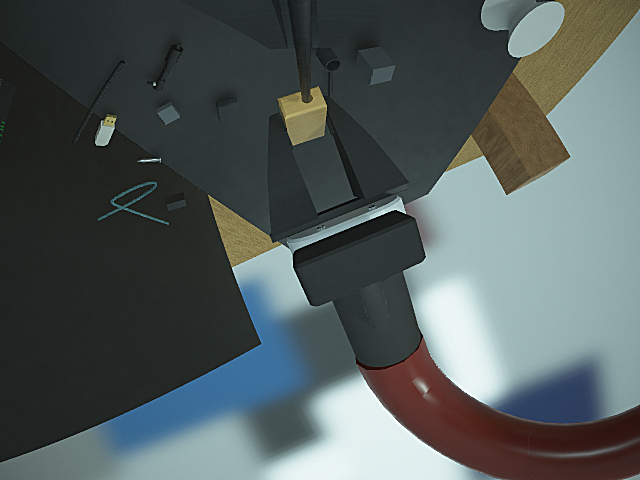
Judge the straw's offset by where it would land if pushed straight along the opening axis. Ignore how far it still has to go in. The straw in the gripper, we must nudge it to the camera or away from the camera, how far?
Away from the camera, 3.5 mm.

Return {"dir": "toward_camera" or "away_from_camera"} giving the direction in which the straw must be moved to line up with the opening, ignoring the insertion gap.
{"dir": "away_from_camera"}

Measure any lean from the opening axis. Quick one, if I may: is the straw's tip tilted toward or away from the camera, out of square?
Away

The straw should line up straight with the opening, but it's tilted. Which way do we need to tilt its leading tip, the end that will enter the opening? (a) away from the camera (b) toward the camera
b
